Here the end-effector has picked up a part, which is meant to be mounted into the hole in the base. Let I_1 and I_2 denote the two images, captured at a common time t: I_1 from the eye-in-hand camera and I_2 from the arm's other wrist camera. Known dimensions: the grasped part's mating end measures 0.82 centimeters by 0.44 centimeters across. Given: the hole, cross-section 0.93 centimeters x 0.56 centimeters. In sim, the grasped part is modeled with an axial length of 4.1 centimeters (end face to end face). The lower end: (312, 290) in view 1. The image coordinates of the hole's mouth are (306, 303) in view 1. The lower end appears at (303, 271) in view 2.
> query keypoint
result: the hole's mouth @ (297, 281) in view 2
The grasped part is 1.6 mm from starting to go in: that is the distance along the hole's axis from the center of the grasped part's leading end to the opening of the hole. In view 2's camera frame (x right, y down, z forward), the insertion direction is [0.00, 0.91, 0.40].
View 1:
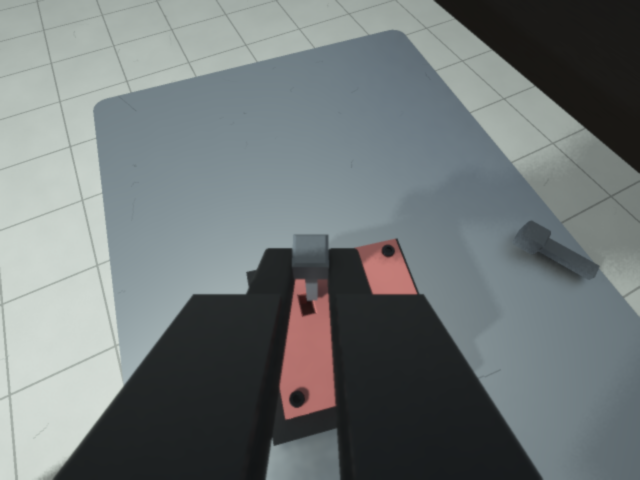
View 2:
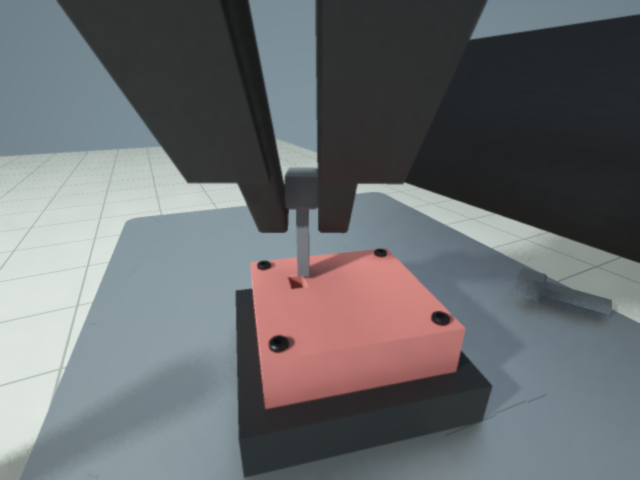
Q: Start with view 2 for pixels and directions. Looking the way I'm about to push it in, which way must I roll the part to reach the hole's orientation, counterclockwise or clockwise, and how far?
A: Counterclockwise, 14°.
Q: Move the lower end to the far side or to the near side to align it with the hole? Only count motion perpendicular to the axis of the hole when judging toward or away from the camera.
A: Near side
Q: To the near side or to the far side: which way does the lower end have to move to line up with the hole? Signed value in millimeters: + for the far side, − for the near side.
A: -5
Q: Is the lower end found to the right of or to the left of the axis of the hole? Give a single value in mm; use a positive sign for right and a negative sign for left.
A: 3
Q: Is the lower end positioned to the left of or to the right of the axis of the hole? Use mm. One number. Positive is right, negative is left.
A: 3
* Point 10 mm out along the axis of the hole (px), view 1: (306, 296)
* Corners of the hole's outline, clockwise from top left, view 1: (298, 294), (310, 291), (315, 312), (302, 315)
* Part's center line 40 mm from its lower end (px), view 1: (310, 250)
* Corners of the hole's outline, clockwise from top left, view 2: (288, 276), (302, 274), (306, 286), (292, 288)
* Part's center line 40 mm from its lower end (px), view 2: (302, 173)
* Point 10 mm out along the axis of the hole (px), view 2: (296, 258)
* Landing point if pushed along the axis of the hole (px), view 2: (303, 275)
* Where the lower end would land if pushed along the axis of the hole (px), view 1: (312, 292)
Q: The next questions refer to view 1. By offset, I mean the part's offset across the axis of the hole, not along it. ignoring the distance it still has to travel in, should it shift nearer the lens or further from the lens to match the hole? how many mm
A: nearer the lens, 5 mm
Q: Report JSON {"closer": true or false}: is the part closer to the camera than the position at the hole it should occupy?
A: {"closer": false}
